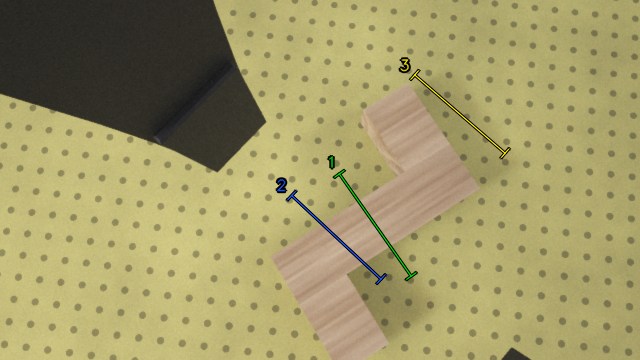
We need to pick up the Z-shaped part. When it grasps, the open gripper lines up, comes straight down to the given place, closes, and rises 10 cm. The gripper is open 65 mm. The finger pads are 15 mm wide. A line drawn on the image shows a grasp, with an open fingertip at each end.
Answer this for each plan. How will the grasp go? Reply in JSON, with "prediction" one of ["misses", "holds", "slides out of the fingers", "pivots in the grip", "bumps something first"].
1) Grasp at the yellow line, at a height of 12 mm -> {"prediction": "misses"}
